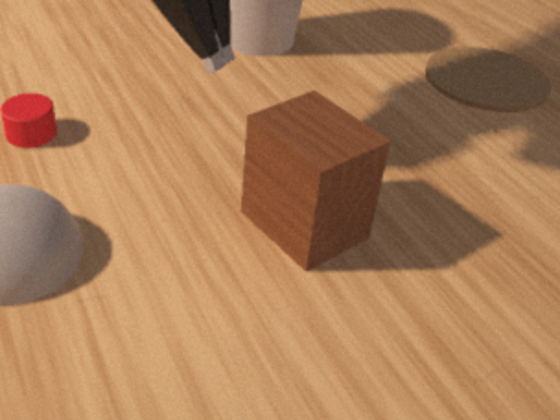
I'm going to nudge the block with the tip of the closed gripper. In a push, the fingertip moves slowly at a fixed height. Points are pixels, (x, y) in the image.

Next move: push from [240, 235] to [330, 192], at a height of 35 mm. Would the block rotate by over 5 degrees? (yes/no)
yes
